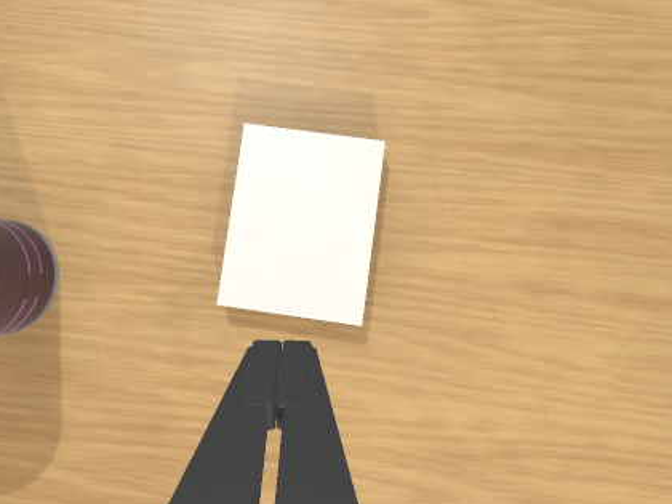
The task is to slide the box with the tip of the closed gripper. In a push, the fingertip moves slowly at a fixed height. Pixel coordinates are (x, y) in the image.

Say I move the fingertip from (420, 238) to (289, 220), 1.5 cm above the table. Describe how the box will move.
It slides along with almost no turn.
